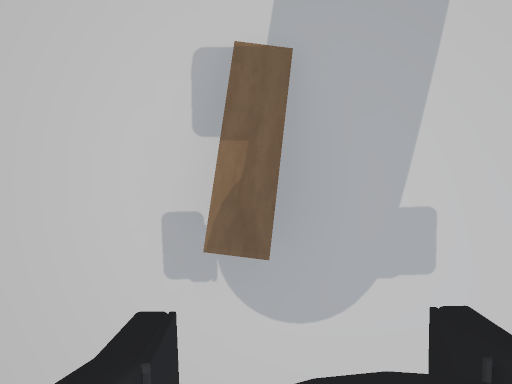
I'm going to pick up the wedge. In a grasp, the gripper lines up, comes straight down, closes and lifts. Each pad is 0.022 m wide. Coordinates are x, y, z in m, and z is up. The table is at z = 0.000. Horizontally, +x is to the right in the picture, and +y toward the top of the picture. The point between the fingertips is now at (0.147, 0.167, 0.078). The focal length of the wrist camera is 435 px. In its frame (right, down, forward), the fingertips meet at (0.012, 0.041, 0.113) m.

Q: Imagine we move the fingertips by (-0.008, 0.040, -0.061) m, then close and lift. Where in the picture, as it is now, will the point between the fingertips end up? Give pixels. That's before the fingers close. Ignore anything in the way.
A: (268, 177)

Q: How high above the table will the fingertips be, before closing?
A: 0.016 m

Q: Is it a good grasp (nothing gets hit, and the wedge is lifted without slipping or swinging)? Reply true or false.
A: true

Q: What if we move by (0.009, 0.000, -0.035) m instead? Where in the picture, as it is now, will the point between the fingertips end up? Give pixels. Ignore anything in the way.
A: (319, 300)

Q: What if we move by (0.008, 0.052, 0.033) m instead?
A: (369, 151)

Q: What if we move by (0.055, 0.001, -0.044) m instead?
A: (445, 290)

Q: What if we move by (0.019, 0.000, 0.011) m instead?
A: (387, 370)

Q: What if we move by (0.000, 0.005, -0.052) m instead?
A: (289, 273)

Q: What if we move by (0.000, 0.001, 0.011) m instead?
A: (307, 368)

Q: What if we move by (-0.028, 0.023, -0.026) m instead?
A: (206, 241)
